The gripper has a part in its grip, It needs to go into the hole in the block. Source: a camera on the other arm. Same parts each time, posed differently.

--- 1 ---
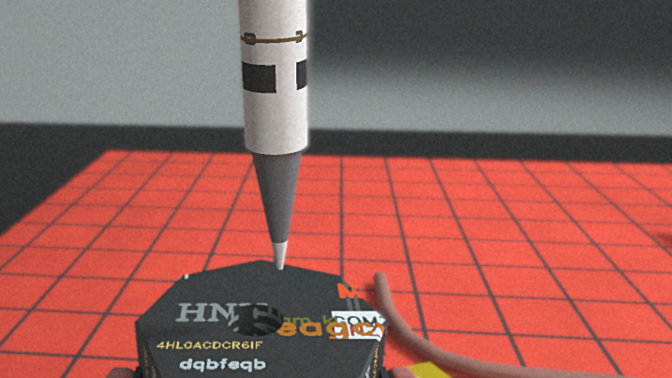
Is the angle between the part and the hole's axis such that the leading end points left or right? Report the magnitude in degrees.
Right, 2 degrees
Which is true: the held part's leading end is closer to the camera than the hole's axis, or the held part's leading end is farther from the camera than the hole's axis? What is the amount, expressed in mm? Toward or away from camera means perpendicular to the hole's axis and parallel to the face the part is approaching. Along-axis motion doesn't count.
Closer, 0.7 mm
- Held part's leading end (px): [279, 268]

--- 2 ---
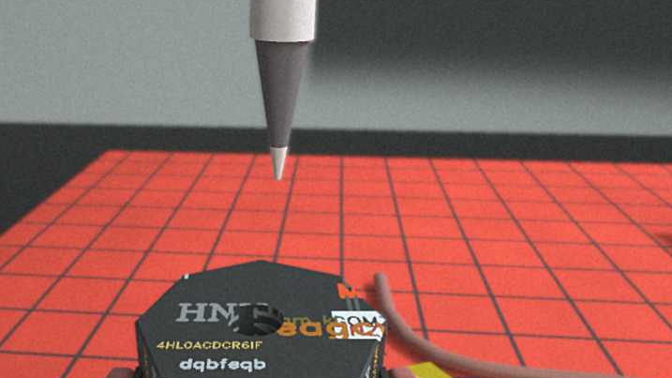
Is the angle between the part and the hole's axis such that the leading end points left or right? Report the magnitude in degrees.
Left, 1 degree
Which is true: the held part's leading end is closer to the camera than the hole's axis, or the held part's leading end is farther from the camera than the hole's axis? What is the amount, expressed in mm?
Farther, 1.0 mm
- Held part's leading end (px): [277, 178]

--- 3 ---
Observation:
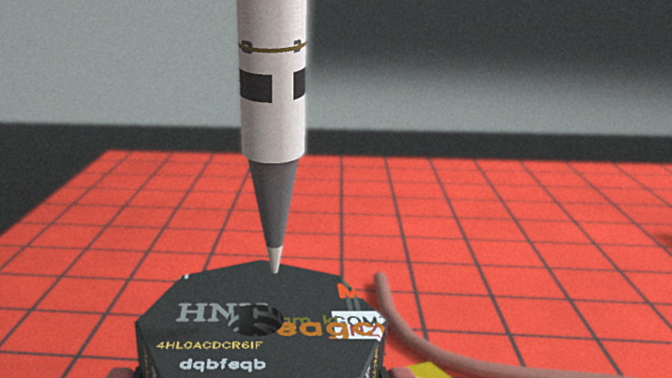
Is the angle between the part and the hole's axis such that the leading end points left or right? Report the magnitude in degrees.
Right, 1 degree
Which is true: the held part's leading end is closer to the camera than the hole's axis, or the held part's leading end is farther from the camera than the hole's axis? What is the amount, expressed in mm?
Closer, 1.1 mm
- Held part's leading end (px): [274, 271]

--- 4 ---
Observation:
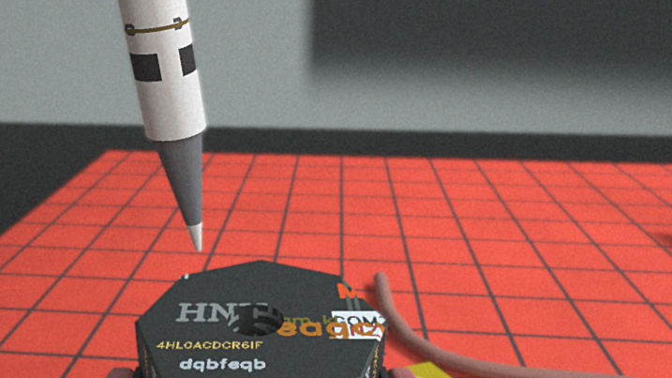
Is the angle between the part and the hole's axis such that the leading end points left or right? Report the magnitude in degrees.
Right, 7 degrees
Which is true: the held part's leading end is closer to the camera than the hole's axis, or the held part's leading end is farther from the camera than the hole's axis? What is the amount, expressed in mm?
Farther, 4.2 mm
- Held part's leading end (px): [198, 249]

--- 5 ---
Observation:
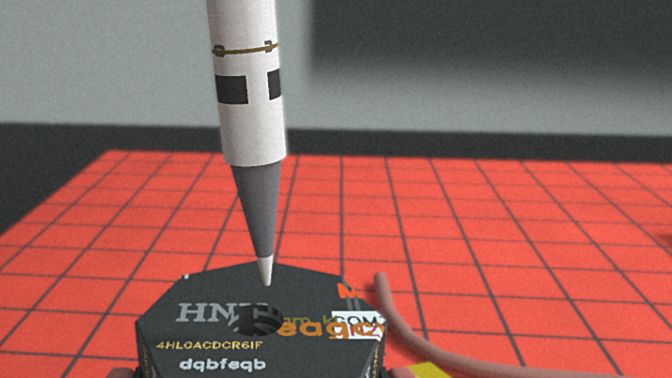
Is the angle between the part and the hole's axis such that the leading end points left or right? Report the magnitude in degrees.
Right, 5 degrees
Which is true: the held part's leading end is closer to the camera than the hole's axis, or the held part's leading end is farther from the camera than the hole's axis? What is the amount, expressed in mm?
Closer, 3.9 mm
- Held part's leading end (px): [267, 284]

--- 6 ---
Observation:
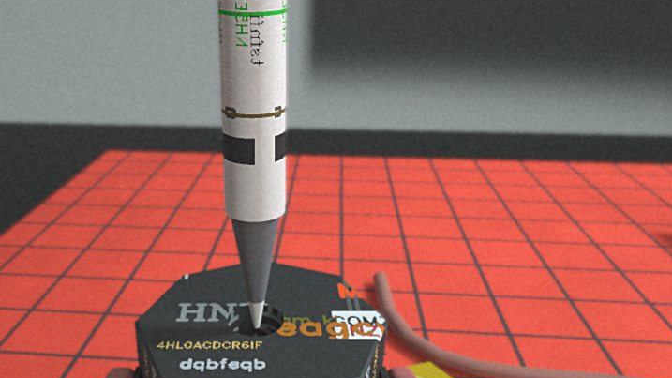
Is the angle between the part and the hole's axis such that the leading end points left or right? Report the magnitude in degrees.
Right, 1 degree
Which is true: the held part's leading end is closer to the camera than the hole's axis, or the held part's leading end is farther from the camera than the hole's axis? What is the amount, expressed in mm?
Closer, 2.8 mm
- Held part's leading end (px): [256, 326]
